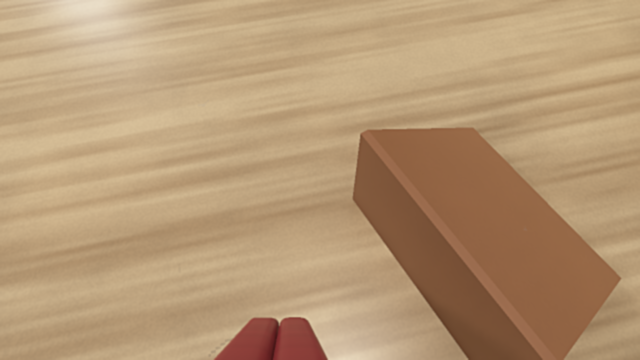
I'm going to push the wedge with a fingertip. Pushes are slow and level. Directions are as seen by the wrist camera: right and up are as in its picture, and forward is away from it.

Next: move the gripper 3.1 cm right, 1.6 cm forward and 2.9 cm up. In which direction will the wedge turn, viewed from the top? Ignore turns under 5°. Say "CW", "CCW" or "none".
CW

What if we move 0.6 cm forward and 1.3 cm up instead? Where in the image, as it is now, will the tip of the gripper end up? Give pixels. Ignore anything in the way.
[282, 267]

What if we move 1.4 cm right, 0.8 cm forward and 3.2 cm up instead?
[342, 184]
